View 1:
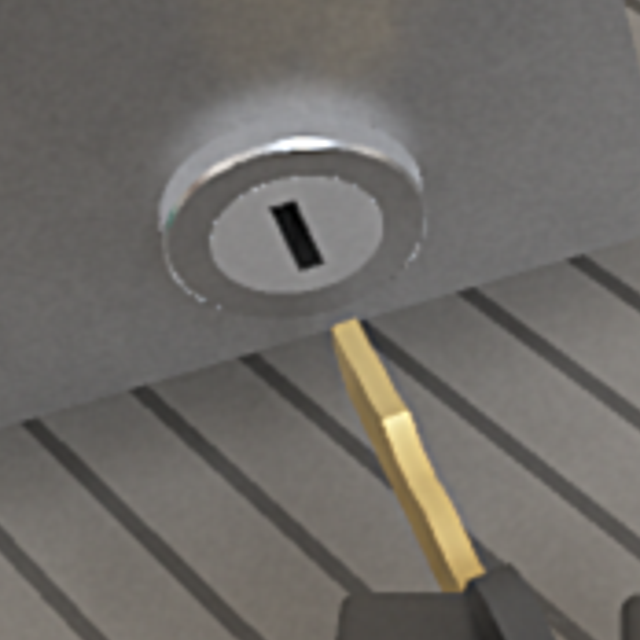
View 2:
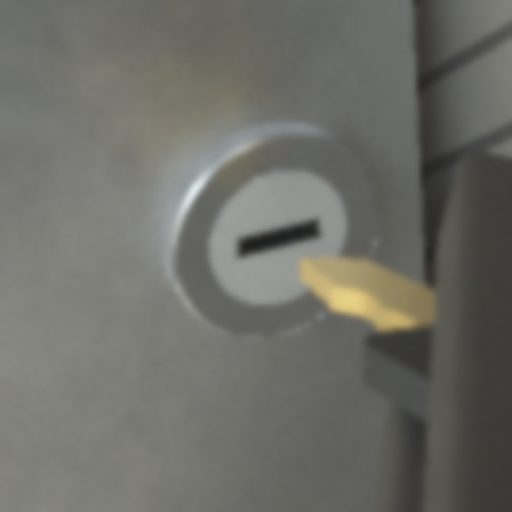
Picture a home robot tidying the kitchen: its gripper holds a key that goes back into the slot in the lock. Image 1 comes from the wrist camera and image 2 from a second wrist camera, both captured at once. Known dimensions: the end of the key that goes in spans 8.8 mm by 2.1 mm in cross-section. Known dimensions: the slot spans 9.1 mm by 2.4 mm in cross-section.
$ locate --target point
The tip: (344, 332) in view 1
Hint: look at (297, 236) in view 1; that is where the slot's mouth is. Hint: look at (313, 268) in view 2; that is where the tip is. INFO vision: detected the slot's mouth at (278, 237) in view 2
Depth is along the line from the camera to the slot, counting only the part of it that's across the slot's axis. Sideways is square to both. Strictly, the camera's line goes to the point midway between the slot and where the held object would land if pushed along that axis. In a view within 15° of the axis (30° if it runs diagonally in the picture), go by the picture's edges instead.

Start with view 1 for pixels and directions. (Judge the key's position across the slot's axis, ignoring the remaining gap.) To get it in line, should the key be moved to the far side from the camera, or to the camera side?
To the far side from the camera, 1.2 mm.
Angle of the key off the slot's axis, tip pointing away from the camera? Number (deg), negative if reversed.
-4
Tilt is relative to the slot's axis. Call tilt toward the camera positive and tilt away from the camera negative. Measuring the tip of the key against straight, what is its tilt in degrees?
+4°
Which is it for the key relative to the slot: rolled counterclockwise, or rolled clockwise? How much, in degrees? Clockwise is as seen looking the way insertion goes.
12° clockwise
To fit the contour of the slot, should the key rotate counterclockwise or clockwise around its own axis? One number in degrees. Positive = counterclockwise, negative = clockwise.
12
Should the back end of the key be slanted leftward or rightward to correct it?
It should be slanted leftward.
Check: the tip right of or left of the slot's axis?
Right
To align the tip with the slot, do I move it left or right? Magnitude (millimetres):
2.4 mm left
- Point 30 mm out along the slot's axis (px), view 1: (348, 531)
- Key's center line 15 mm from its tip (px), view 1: (415, 479)
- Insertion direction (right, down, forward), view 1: [-0.21, -0.71, 0.67]
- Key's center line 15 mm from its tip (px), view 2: (385, 304)
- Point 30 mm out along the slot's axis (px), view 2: (396, 380)
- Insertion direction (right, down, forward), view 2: [-0.45, -0.23, 0.86]
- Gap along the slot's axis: 12.2 mm
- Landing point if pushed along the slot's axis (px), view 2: (270, 216)
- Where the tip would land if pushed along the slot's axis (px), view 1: (324, 221)
